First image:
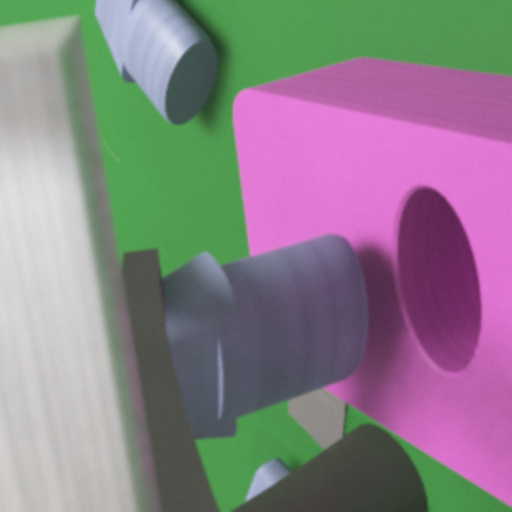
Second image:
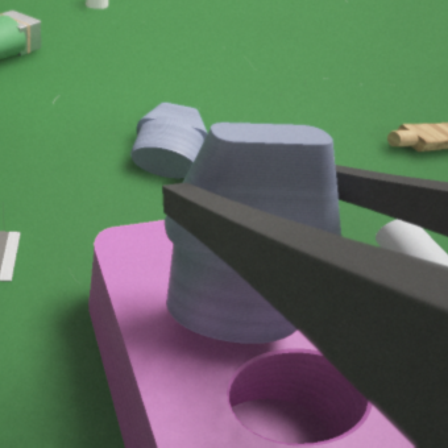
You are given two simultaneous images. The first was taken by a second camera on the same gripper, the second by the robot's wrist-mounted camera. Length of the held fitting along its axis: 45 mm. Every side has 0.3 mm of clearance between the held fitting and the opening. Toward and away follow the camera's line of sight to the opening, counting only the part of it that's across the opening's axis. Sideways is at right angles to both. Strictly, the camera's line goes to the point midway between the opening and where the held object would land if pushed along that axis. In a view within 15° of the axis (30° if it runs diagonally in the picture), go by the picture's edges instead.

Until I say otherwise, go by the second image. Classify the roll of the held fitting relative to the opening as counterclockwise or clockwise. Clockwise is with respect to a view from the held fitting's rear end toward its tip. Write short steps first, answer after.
Across its tip, its midline runs from (169, 309) to (296, 317)
Matched to the opening, that would run from (175, 324) to (286, 303)
So it's rolled about 17° clockwise
=> clockwise
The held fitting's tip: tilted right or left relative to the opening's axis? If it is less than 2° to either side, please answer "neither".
right
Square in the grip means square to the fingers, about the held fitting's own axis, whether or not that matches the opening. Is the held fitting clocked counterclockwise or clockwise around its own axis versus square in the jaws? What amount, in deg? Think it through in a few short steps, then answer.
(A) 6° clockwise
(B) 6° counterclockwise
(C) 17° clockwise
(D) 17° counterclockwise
Across its tip, its midline runs from (169, 309) to (296, 317)
Square in the fingers, that would run from (175, 324) to (286, 303)
So it's rolled about 17° clockwise
=> C
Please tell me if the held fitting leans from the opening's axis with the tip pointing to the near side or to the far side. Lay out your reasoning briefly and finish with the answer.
Tip at (232, 313)
30 mm back along its center line: (255, 202)
If it were straight, that would be at (271, 219)
The difference has a component of 9.4 px to the far side
At about 3.38 px/mm, that's 9.4 / 3.38 = 2.8 mm
Its rear end leans asin(2.8 / 30) = 5° that way, so its tip points to the near side
=> near side
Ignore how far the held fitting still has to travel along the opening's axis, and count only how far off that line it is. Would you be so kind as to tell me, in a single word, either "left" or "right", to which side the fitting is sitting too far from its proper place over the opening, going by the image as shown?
left
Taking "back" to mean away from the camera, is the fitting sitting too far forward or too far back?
too far back
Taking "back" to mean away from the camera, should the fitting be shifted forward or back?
forward
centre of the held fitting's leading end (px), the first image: (341, 306)
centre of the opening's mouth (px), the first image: (434, 282)
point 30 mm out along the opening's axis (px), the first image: (277, 354)
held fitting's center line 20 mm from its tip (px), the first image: (233, 341)
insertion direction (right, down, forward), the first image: [0.86, -0.24, 0.45]
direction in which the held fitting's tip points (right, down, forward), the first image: [0.93, -0.22, 0.30]
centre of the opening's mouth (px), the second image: (299, 392)
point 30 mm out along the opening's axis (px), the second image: (359, 306)
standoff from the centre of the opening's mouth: 5.5 mm
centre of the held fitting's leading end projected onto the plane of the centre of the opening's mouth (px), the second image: (226, 327)
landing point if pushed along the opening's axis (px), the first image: (366, 295)
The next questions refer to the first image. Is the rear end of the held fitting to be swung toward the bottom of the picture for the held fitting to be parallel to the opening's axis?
yes
